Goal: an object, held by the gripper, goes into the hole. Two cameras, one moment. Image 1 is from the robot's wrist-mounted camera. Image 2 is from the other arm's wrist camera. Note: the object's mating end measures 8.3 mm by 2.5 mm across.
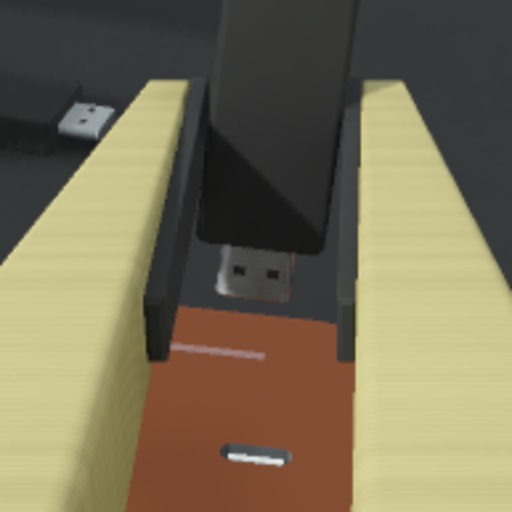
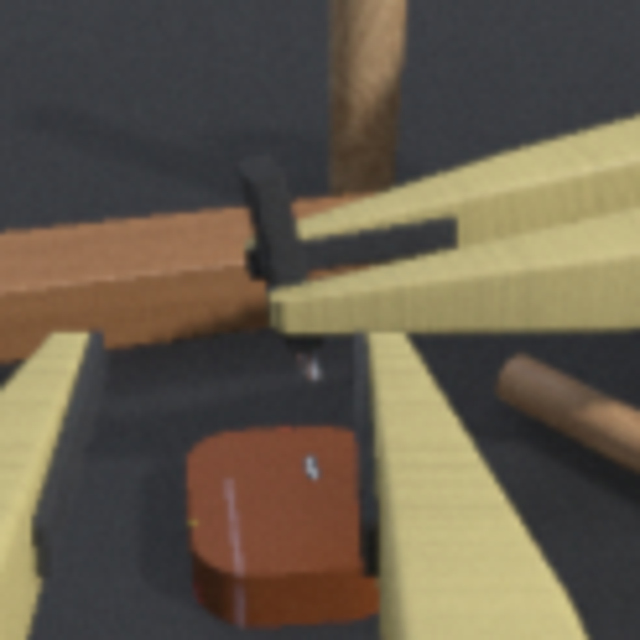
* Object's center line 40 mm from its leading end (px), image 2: (263, 183)
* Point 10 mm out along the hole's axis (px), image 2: (312, 425)
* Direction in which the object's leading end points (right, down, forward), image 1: [-0.14, 0.95, 0.29]
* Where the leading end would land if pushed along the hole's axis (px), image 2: (308, 467)
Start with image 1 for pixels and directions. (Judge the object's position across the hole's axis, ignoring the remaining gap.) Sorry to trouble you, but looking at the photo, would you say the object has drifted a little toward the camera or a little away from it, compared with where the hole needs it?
away
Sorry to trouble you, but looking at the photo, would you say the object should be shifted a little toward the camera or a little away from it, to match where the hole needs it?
toward
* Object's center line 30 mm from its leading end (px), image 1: (286, 39)
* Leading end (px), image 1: (253, 294)
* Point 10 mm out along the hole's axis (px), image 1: (254, 387)
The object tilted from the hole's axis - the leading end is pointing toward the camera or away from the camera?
Toward
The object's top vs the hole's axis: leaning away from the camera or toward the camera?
Away
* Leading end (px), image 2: (309, 371)
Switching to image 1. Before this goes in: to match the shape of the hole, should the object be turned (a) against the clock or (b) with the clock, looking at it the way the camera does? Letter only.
b
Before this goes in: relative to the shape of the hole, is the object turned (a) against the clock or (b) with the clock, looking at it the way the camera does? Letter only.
a
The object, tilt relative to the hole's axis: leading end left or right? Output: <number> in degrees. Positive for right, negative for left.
-8
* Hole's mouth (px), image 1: (255, 453)
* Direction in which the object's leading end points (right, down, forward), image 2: [0.21, 0.90, 0.39]
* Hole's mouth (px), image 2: (311, 467)
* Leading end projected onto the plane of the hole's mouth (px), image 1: (256, 448)
